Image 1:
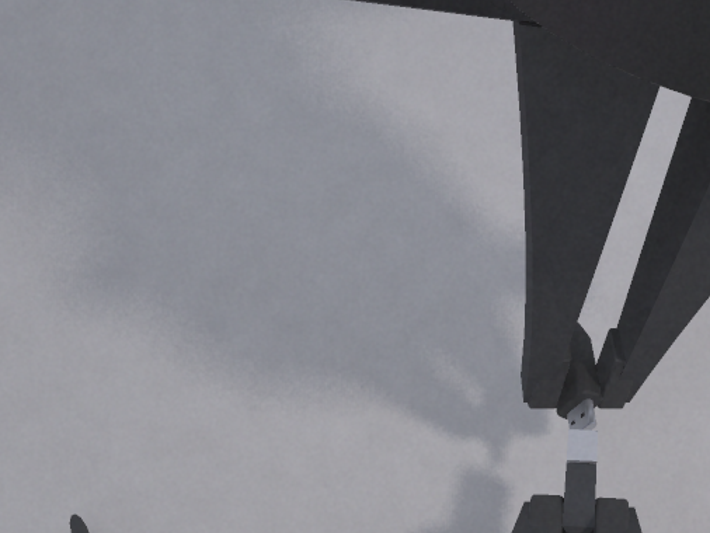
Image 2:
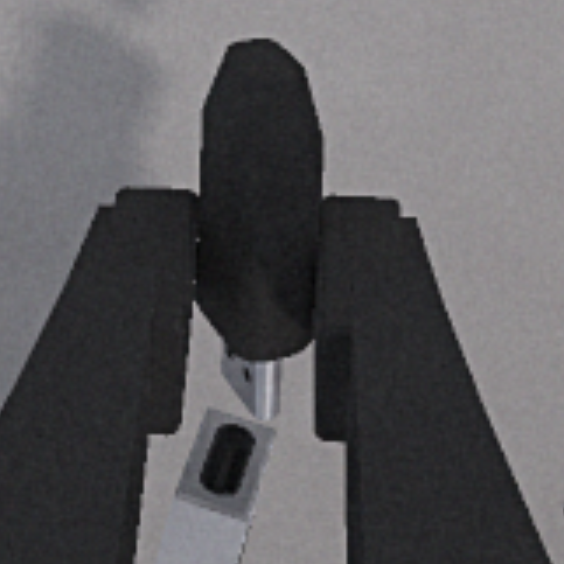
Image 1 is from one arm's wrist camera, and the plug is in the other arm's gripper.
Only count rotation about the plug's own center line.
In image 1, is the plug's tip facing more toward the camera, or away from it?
toward

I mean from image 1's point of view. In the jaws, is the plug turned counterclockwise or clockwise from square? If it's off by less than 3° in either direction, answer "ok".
clockwise
